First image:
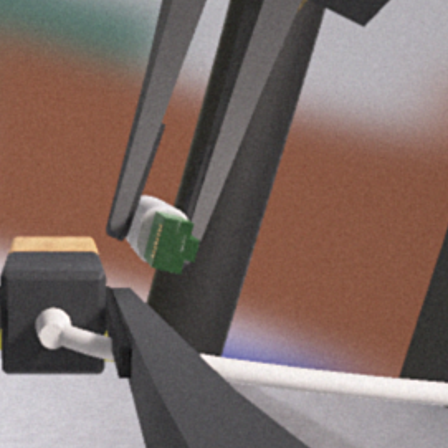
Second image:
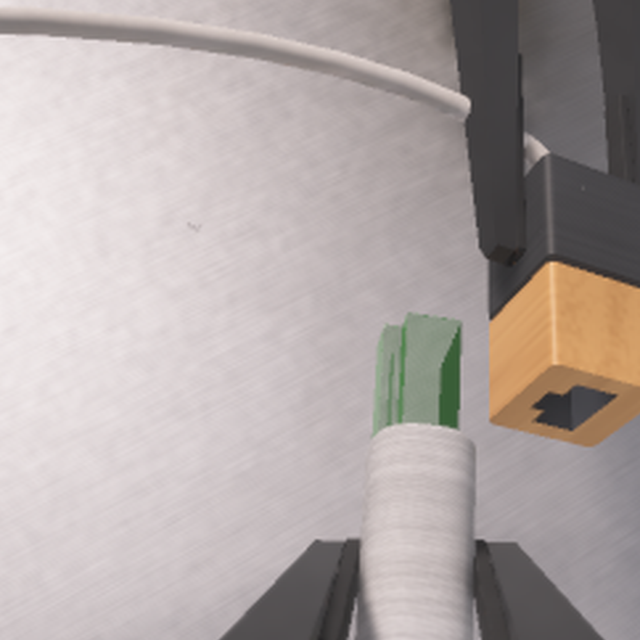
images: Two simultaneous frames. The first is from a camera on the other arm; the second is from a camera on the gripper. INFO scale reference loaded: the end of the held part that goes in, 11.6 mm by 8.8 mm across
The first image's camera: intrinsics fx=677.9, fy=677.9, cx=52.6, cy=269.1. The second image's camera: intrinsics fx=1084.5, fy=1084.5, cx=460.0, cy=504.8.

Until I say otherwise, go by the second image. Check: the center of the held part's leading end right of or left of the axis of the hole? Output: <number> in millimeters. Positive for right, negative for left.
-19
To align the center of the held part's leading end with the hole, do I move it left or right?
right
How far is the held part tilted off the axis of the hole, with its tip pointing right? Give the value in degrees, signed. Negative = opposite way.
1
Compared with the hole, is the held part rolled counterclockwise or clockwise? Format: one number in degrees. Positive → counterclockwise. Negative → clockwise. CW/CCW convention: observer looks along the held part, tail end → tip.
13
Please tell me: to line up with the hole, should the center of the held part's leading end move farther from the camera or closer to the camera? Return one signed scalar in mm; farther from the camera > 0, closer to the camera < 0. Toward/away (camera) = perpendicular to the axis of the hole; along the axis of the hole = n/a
19
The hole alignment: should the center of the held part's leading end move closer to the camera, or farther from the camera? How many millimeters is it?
farther, 19 mm
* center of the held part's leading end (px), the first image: [173, 246]
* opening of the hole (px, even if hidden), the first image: [53, 278]
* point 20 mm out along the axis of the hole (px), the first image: [53, 261]
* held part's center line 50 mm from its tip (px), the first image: [144, 220]
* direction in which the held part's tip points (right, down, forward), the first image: [-0.01, 0.18, -0.98]
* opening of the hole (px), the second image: [574, 408]
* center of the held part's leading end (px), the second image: [424, 339]
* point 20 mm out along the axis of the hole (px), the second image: [580, 542]
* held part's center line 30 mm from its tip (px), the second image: [415, 569]
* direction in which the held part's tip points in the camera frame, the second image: [0.02, -0.93, 0.38]
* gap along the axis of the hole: 0 mm
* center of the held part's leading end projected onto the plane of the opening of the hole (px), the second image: [424, 337]
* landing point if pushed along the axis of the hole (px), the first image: [173, 246]
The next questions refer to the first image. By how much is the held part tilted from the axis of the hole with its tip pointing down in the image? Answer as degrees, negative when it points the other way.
-2
